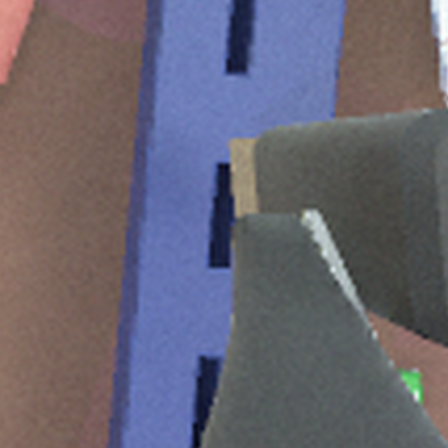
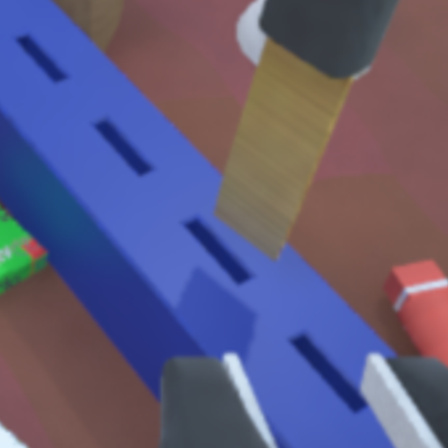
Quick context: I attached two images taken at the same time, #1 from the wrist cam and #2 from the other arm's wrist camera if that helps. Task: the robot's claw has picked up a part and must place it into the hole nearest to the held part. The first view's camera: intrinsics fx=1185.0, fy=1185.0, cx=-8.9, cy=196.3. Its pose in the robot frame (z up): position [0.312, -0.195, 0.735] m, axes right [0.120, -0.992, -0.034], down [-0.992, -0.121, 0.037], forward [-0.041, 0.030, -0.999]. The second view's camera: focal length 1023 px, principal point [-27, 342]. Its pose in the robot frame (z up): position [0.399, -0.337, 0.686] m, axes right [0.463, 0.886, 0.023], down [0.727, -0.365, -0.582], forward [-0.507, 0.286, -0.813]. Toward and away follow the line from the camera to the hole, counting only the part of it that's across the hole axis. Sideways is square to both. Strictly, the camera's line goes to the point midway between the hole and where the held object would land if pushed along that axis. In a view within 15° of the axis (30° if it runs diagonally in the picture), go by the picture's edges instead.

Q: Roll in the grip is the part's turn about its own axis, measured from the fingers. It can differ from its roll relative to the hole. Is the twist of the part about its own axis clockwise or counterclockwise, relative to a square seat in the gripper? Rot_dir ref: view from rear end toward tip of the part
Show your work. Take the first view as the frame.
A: Across its tip, its midline runs from [230, 140] to [239, 233]
Square in the fingers, that would run from [235, 140] to [234, 234]
So it's rolled about 6° counterclockwise
Final answer: Counterclockwise
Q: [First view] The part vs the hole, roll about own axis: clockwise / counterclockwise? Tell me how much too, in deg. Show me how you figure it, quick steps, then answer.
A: Across its tip, its midline runs from [230, 140] to [239, 233]
Matched to the hole, that would run from [239, 140] to [230, 233]
So it's rolled about 11° counterclockwise
Final answer: Counterclockwise, 11 degrees
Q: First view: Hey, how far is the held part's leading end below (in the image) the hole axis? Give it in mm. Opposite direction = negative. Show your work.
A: Tip at [235, 187], hole at [223, 216]
Gap along the axis ≈ 8.6 mm
Pushed straight in, it lands at [226, 185]
Its miss has a component of 30.4 px up in the image
Scale that way ≈ 5.85 px/mm
Offset = 30.4 / 5.85 = 5.2 mm
Final answer: -5.2
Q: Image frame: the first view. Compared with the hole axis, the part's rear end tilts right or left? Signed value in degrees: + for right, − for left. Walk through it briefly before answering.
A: Tip at [235, 187]
50 mm back along its center line: [305, 198]
If it were straight, that would be at [305, 198]
The difference has a component of 0.0 px right
At about 8.31 px/mm, that's 0.0 / 8.31 = 0.0 mm
Its rear end leans asin(0.0 / 50) = 0° that way
Final answer: 0
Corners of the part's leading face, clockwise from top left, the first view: [228, 140], [233, 140], [241, 233], [237, 234]
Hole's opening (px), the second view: [217, 248]
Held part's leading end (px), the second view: [244, 237]
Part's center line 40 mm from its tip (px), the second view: [304, 69]
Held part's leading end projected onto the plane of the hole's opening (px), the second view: [234, 266]
